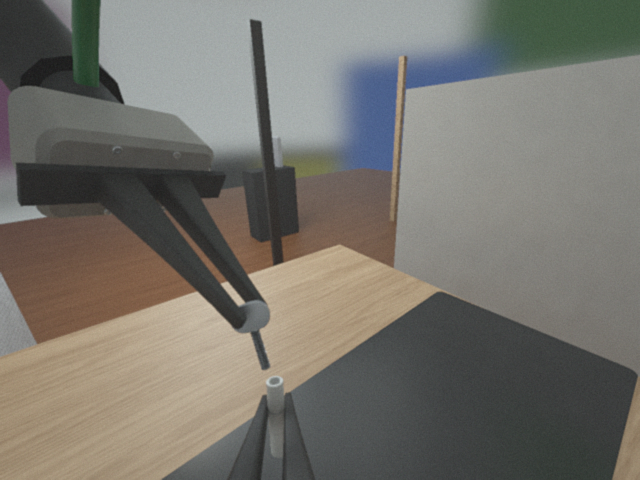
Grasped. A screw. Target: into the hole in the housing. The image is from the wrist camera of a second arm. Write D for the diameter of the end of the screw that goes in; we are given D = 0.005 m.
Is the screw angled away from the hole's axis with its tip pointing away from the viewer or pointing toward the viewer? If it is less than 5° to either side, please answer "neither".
toward
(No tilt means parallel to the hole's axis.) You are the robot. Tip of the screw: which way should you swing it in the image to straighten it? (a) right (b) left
b
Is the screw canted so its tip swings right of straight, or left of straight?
Right
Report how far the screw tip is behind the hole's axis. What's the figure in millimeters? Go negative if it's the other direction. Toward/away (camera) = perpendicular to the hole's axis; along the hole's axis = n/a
-6.3
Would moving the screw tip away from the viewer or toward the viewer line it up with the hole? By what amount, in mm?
6.3 mm away
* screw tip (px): [266, 368]
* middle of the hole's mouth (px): [274, 380]
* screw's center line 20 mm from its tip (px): [254, 331]
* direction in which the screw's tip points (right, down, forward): [0.28, 0.96, 0.07]
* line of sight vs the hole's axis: 55°
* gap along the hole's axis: 12.3 mm
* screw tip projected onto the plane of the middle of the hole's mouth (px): [267, 389]
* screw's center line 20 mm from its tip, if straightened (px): [263, 331]
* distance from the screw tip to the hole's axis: 7.4 mm
